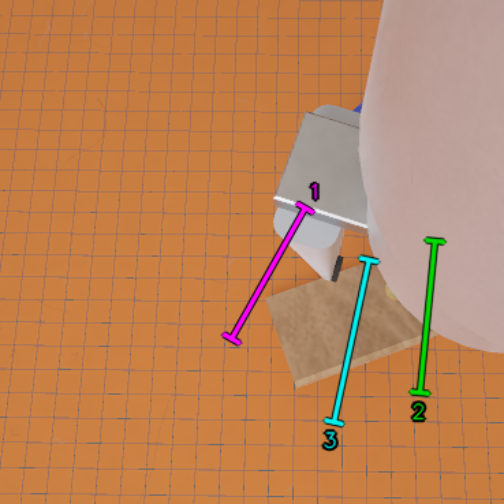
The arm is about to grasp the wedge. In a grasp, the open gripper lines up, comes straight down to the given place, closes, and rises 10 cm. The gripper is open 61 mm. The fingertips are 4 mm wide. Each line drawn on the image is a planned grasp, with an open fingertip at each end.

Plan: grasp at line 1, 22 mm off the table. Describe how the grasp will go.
The fingers miss it, and close on air.
